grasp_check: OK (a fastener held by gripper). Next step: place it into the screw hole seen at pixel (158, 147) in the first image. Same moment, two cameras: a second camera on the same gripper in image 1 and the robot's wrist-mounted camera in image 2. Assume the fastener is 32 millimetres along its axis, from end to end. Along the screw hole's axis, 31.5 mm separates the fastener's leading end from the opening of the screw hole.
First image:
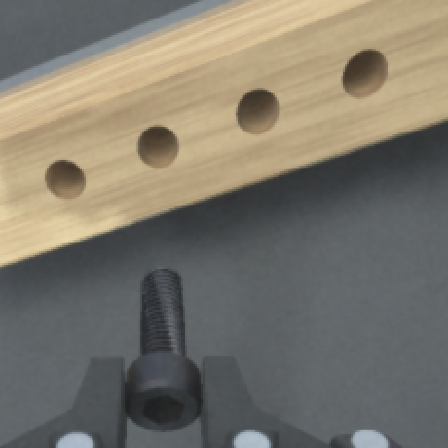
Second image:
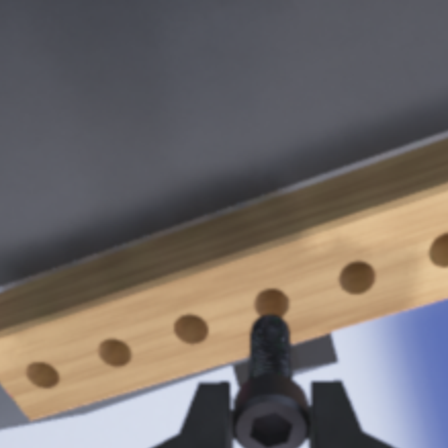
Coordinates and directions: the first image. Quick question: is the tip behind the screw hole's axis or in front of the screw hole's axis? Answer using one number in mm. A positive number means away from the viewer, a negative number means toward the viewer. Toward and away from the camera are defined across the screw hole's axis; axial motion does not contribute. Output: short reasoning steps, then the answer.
The first image: tip at (162, 282), screw hole at (158, 147)
The second image: tip at (270, 331), screw hole at (271, 304)
Let g be the gap along the axis, d the offset away from the first image's camera, and s the offset to the right in the first image
s ≈ 0.7 mm
In the first image it looks 23.2 mm out along the axis: 0.36 g + 0.93 d - 0.01 s = 23.2
In the second image it looks 5.1 mm out along the axis: 0.51 g - 0.86 d - 0.02 s = 5.1
Solving: g = 31.5 mm, d = 12.7 mm
So: 12.7
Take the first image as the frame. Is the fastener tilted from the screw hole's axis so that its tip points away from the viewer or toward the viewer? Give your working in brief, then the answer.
Tip at (162, 282)
30 mm back along its center line: (163, 399)
If it were straight, that would be at (162, 387)
The difference has a component of 12.4 px away from the viewer
At about 4.73 px/mm, that's 12.4 / 4.73 = 2.6 mm
Its back end leans asin(2.6 / 30) = 5° that way, so its tip points toward the viewer
So: Toward
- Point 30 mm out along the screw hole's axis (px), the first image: (158, 215)
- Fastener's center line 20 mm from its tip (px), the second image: (270, 387)
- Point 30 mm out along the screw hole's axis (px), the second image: (273, 379)
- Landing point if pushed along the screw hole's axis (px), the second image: (269, 255)
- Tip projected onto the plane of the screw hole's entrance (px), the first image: (161, 205)
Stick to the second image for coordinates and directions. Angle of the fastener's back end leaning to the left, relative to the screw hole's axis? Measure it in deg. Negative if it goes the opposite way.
0
